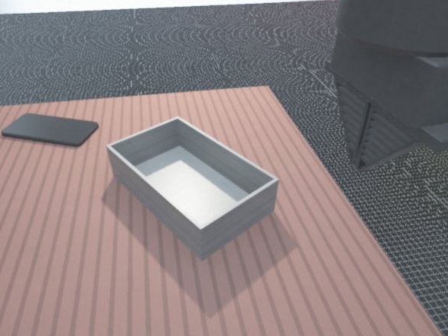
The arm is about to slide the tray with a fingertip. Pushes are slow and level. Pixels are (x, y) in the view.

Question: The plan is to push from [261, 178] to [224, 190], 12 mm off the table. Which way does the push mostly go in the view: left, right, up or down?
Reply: left

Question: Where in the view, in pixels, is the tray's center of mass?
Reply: [188, 182]

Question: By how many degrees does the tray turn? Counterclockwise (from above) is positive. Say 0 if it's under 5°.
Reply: -19
